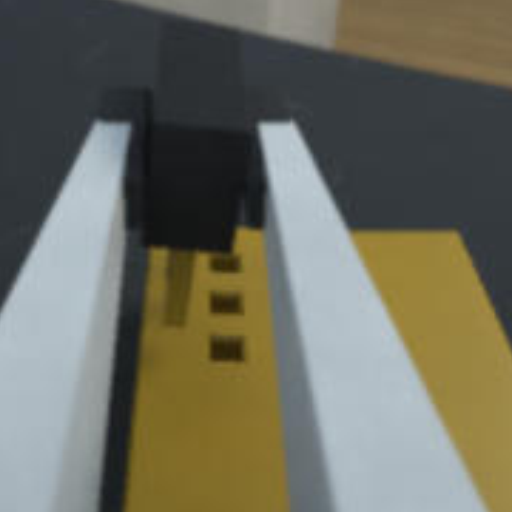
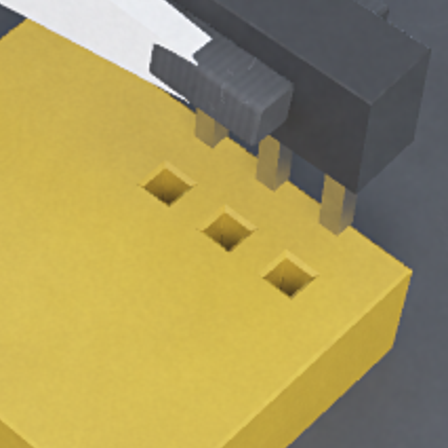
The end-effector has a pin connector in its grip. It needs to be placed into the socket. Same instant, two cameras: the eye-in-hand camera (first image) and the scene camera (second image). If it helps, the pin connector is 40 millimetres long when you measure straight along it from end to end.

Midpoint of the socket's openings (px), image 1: [224, 302]
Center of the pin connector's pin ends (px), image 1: [175, 274]
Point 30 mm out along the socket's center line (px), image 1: [242, 156]
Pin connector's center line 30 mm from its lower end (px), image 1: [195, 124]
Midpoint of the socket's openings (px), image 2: [227, 228]
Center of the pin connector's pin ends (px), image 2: [272, 178]
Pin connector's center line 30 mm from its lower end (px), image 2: [288, 50]
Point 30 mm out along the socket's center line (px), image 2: [246, 101]
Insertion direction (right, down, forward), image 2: [0.03, 0.61, 0.79]
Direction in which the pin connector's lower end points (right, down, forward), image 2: [0.07, 0.60, 0.80]
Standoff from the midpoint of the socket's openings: 5.0 mm
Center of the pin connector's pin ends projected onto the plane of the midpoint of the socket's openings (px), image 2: [268, 198]
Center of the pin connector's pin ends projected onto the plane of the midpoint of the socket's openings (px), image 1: [174, 296]
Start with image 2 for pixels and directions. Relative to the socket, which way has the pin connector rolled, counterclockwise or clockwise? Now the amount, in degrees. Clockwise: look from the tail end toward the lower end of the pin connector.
Counterclockwise, 1 deg
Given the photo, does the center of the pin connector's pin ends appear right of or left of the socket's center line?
Right
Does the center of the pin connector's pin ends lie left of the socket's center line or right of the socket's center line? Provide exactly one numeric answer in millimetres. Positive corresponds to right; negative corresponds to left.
+5.4
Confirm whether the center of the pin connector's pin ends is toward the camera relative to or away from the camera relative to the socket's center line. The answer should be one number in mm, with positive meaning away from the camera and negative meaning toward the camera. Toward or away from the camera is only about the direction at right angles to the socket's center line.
+6.8
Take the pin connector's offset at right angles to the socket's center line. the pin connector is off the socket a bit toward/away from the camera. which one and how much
away, 6.8 mm
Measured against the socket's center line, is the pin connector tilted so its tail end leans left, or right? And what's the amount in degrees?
Left, 2 deg
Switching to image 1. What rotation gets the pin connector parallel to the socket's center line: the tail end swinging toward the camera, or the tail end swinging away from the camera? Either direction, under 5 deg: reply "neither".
neither
